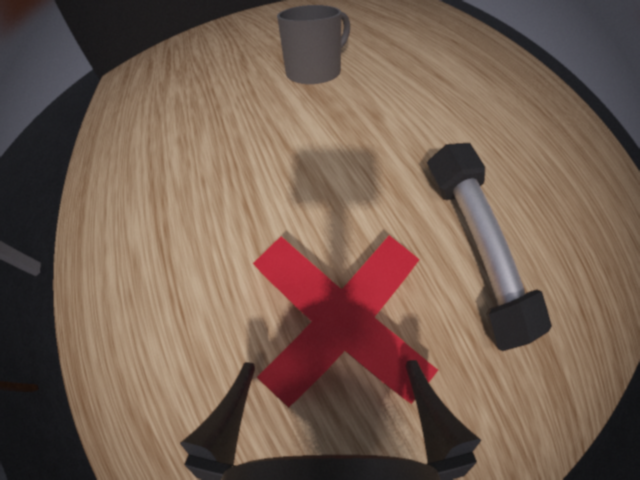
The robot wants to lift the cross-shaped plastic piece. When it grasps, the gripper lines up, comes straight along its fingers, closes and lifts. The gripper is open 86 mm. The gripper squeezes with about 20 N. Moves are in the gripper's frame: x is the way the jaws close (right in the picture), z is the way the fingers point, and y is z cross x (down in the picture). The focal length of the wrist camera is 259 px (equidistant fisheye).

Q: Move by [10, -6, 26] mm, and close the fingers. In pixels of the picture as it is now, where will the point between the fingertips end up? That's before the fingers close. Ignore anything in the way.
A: [346, 333]

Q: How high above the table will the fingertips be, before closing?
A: 21 mm

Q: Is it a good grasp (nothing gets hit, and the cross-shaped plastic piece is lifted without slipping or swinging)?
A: No.
